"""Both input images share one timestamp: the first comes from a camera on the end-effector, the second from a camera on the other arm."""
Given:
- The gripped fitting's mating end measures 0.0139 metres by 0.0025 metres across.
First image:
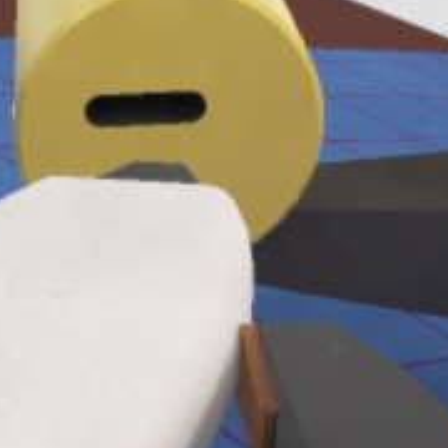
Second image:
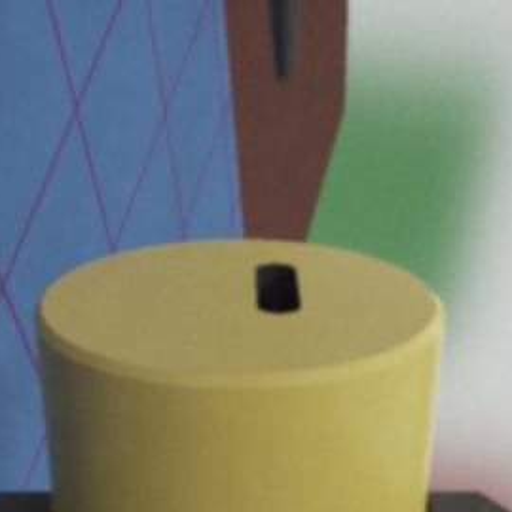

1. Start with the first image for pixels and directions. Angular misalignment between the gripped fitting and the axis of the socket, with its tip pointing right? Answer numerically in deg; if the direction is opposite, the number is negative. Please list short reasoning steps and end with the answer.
Tip at [159, 167]
50 mm back along its center line: [44, 385]
If it were straight, that would be at [200, 389]
The difference has a component of 153.0 px left
At about 11.11 px/mm, that's 153.0 / 11.11 = 13.8 mm
Its rear end leans asin(13.8 / 50) = 16° that way, so its tip points right
=> +16

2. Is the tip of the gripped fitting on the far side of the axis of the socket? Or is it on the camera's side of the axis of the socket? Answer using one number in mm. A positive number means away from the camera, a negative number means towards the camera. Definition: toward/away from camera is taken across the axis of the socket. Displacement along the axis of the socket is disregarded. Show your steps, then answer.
The first image: tip at [159, 167], socket at [145, 109]
The second image: tip at [284, 82], socket at [277, 287]
Let g be the gap along the axis, d the offset away from the first image's camera, and s the offset to the right in the first image
s ≈ 0.4 mm
In the first image it looks 6.9 mm out along the axis: 0.36 g + 0.93 d = 6.9
In the second image it looks 18.3 mm out along the axis: 0.95 g - 0.06 d - 0.31 s = 18.3
Solving: g = 19.4 mm, d = -0.1 mm
=> -0.1

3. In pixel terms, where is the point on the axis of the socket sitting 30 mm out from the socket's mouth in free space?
[162, 206]

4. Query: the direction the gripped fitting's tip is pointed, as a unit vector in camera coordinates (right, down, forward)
[0.29, -0.54, 0.79]

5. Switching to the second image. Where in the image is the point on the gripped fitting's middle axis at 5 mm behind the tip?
[284, 22]

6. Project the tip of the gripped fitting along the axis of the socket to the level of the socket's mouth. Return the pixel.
[279, 288]

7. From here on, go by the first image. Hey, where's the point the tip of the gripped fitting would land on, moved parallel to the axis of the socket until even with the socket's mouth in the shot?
[148, 107]

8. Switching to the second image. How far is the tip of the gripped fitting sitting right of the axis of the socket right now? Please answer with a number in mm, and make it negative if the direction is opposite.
+0.3
